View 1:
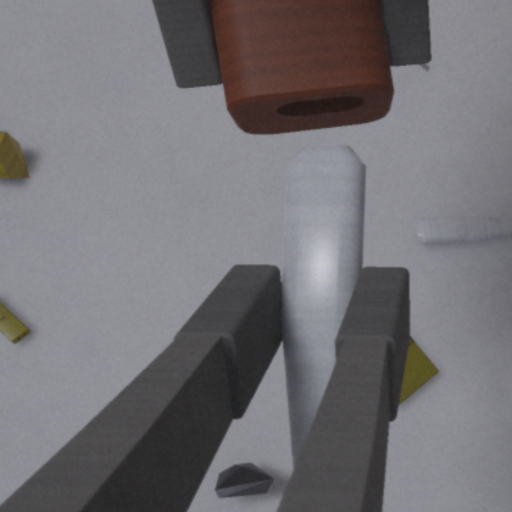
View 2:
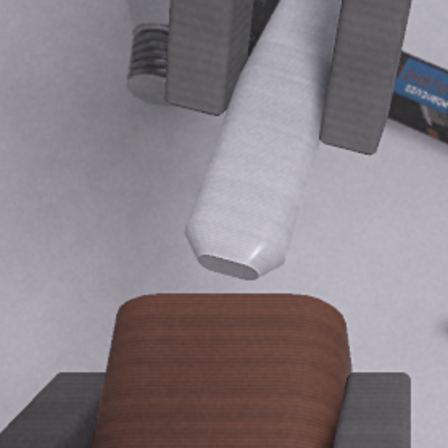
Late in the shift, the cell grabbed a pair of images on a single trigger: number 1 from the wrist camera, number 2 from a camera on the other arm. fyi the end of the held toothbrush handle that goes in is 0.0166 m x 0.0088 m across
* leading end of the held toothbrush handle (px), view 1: (328,147)
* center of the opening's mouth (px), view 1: (321,106)
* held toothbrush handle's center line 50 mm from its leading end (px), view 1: (318,384)
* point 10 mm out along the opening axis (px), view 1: (328,152)
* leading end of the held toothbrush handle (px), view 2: (228,267)
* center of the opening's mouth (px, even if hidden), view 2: (225,325)
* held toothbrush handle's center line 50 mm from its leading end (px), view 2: (303,33)
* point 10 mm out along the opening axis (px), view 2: (231,273)
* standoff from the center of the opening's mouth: 9.5 mm
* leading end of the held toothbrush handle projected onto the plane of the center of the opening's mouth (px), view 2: (221,317)
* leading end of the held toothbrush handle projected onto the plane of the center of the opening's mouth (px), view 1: (321,103)

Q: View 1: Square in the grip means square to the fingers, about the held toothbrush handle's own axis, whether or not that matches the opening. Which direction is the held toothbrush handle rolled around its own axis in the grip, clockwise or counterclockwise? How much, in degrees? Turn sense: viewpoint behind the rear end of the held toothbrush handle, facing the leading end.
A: counterclockwise, 3 deg

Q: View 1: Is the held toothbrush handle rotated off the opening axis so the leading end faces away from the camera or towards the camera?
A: away

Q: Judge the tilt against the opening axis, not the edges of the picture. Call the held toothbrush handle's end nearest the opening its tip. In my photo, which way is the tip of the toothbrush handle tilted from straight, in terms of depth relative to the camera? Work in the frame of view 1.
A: Away from the camera

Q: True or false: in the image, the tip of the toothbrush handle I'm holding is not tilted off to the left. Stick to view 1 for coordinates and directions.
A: True

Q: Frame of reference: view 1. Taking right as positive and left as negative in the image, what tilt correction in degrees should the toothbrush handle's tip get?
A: -11°

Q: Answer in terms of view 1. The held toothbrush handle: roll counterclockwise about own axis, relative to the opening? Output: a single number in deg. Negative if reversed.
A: 12

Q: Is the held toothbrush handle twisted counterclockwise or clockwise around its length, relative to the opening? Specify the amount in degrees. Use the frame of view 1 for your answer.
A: counterclockwise, 12 deg

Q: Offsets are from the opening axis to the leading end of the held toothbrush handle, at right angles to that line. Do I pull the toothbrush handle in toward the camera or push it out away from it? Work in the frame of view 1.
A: Push it out away from the camera, 2.3 mm.

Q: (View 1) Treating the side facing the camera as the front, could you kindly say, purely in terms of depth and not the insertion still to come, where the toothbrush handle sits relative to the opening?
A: In front of it

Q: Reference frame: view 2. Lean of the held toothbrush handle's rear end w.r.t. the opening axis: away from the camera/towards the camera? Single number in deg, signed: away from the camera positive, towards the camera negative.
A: -8

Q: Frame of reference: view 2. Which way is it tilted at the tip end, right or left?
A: left

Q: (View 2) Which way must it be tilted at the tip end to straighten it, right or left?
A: right
